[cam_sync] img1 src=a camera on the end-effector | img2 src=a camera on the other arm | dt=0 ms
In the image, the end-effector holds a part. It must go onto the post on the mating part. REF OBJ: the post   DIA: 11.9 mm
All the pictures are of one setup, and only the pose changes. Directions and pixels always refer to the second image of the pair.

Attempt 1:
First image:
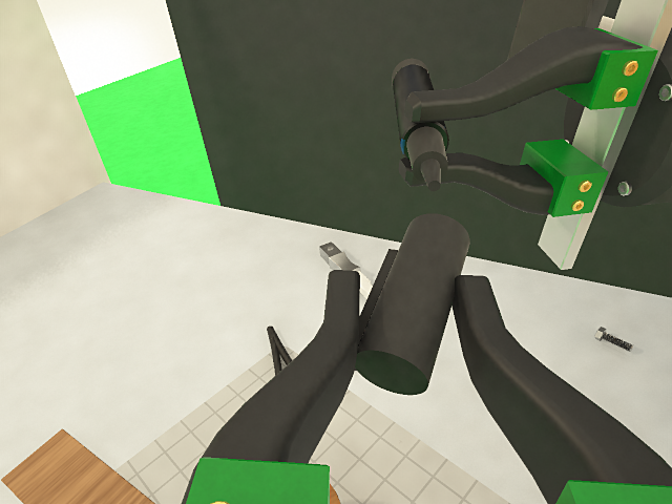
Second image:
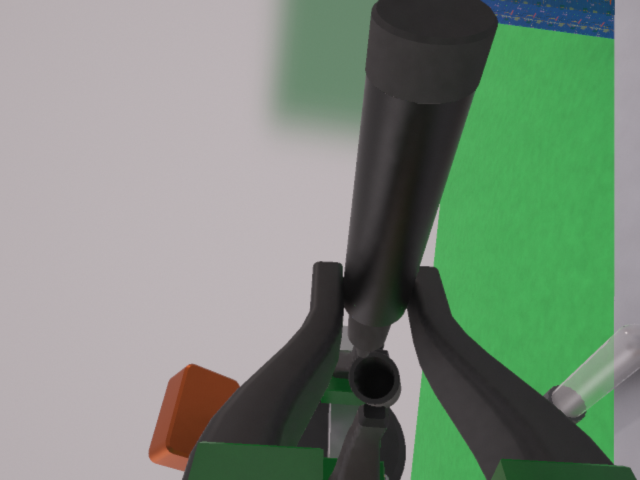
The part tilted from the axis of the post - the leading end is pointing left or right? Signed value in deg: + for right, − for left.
-5.7
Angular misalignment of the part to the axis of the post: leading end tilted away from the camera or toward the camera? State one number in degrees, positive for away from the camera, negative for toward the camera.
-21.1

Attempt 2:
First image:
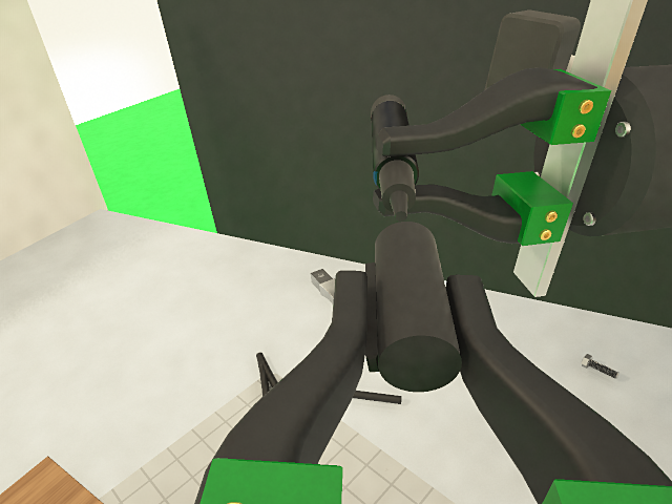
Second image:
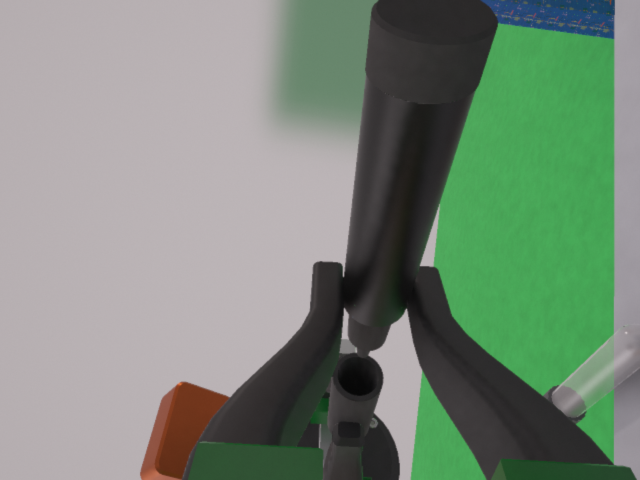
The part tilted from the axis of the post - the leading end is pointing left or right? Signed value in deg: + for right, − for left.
0.0
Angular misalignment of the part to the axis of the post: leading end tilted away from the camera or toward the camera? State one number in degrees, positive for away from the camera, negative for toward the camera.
0.0
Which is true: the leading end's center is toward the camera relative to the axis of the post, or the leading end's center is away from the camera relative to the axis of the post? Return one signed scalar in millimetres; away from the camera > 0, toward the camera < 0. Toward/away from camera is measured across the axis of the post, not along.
0.0

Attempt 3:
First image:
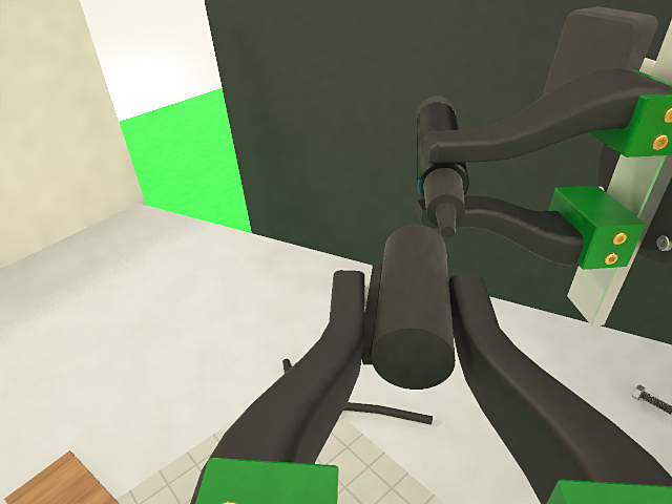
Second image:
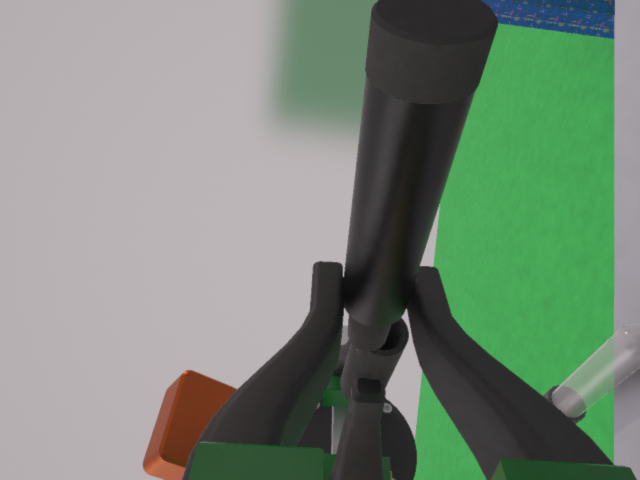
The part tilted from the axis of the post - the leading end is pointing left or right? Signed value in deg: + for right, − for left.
+2.9
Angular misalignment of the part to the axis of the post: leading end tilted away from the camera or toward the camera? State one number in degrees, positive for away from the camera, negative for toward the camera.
-0.2
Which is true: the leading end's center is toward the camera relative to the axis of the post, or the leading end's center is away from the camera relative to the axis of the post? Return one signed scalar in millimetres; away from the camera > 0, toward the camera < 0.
+9.2

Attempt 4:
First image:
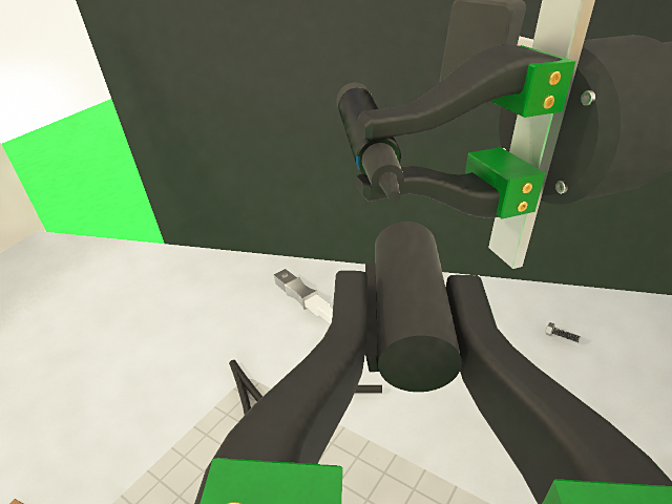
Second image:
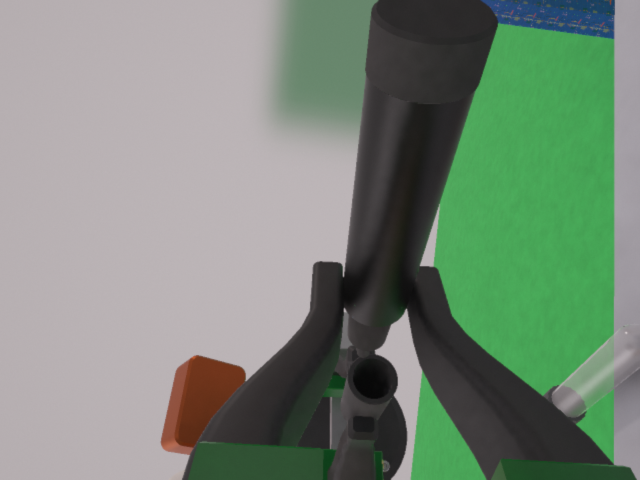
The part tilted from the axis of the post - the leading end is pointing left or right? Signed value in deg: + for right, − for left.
+2.0
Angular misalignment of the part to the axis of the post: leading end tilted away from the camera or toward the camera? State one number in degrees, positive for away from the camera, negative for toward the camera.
-8.2
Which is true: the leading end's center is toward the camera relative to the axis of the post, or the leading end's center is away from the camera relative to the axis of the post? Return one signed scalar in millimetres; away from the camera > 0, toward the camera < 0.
+2.0

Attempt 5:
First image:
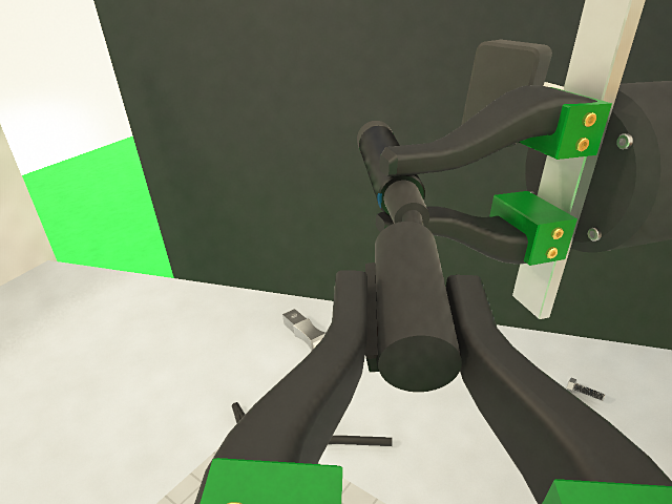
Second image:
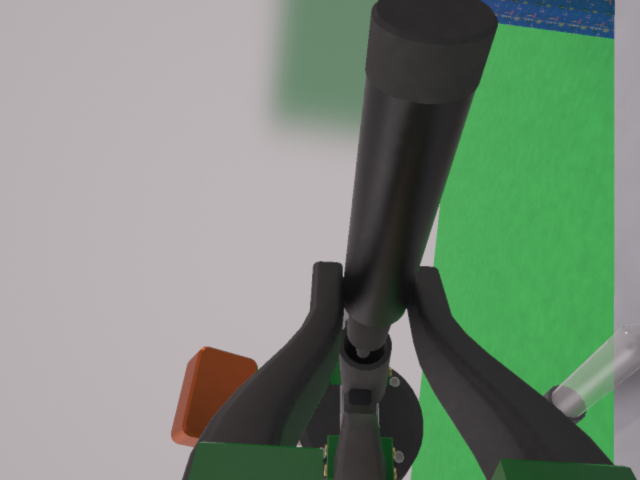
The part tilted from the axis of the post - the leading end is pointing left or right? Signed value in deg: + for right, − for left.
-3.8
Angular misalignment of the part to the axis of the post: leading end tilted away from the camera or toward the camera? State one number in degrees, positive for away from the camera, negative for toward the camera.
-7.2
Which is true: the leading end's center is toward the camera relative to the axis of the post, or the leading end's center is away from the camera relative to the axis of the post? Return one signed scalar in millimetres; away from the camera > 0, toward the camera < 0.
+4.9
